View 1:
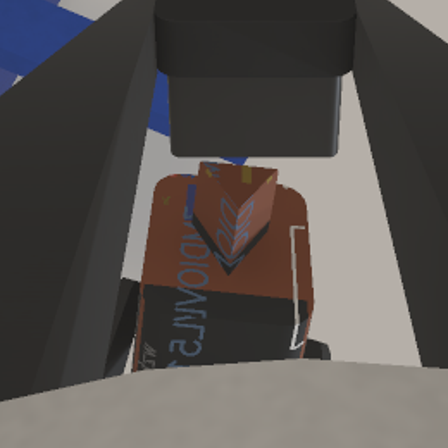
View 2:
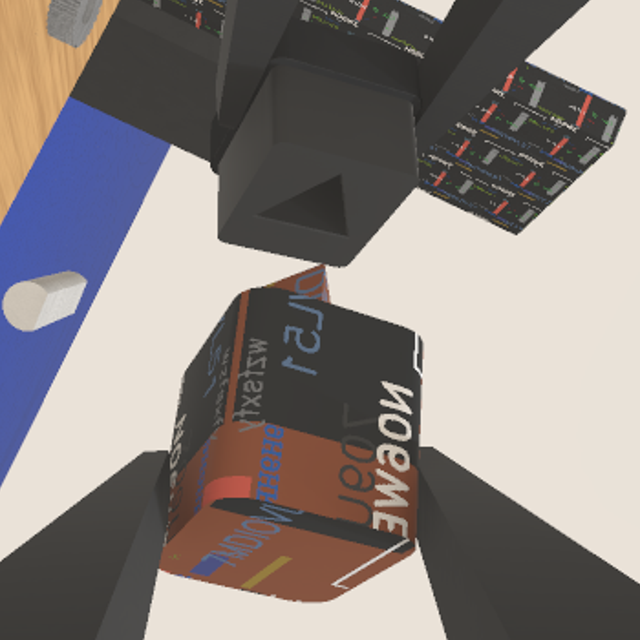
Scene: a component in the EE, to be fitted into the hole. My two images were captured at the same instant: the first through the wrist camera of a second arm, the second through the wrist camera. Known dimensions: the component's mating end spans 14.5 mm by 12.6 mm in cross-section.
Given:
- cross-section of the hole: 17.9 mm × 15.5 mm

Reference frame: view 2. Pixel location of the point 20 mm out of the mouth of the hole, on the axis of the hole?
(317, 310)

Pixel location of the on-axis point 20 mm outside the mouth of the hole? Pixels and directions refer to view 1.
(252, 195)

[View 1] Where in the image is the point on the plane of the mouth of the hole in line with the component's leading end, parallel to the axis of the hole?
(239, 103)

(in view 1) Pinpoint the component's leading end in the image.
(239, 179)

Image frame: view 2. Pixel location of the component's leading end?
(304, 288)

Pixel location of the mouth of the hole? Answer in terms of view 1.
(253, 102)

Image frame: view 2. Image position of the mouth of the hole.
(314, 210)

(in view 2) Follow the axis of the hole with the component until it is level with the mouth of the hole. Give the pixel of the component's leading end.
(301, 207)

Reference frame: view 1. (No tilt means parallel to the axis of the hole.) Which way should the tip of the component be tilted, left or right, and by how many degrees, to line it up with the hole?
Left, 7 degrees

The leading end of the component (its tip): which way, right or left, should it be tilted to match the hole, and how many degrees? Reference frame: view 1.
Left, 7°

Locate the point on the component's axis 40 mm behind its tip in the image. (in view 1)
(213, 340)

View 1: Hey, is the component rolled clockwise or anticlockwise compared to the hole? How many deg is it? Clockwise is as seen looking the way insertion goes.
anticlockwise, 1°

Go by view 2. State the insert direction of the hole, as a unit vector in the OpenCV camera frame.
[0.00, -0.92, 0.40]

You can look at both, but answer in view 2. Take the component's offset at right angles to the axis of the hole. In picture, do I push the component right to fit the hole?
Yes
